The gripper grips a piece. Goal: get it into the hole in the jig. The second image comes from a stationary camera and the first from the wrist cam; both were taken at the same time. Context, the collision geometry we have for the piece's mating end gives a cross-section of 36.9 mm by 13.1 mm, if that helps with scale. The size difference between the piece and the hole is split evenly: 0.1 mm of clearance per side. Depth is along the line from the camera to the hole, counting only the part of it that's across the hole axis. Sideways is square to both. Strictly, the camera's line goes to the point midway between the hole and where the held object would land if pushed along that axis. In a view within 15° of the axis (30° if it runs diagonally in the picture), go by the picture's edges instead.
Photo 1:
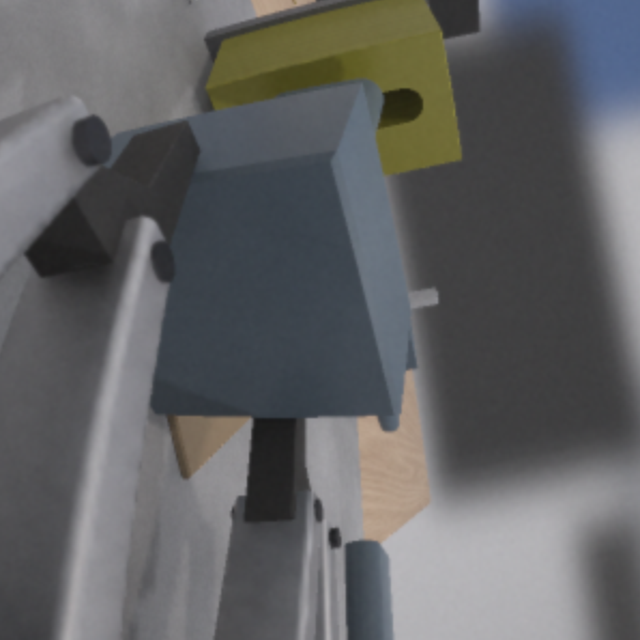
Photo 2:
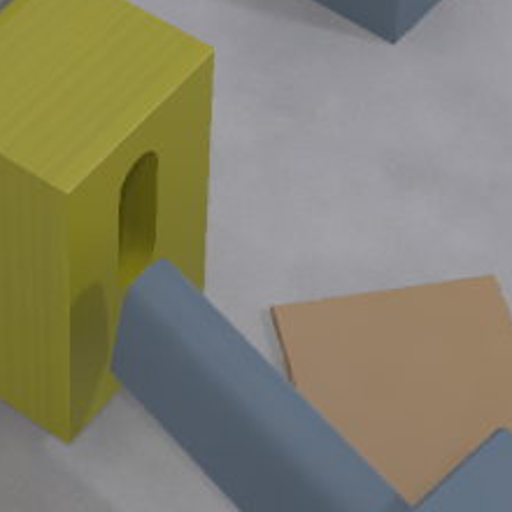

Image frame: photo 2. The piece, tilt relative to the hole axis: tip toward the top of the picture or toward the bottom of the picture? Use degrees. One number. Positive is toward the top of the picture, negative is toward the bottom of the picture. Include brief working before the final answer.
Tip at (139, 317)
50 mm back along its center line: (310, 496)
If it were straight, that would be at (343, 445)
The difference has a component of 60.7 px toward the bottom of the picture
At about 5.36 px/mm, that's 60.7 / 5.36 = 11.3 mm
Its back end leans asin(11.3 / 50) = 13° that way, so its tip points toward the top of the picture
So: 13
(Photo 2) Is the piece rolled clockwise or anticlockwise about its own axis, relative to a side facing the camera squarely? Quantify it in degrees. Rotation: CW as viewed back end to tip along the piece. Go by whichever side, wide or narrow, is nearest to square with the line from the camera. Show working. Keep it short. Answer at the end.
Across its tip, its midline runs from (116, 334) to (162, 300)
Square to the camera, that would run from (117, 340) to (161, 293)
So it's rolled about 28° clockwise
So: Clockwise, 28°
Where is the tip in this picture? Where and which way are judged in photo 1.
(325, 105)
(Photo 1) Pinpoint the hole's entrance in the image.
(369, 113)
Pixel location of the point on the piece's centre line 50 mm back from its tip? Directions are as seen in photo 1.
(289, 177)
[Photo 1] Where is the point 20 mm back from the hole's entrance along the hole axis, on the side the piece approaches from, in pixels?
(374, 145)
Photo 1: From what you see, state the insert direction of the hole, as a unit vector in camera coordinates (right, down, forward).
[0.02, -0.64, 0.77]
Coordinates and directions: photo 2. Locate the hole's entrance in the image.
(138, 219)
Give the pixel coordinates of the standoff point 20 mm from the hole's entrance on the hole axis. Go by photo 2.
(215, 265)
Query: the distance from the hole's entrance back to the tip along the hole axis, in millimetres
9.5 mm
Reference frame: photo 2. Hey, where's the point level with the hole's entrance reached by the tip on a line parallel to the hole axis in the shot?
(103, 294)
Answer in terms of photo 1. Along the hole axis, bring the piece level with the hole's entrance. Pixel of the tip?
(324, 91)
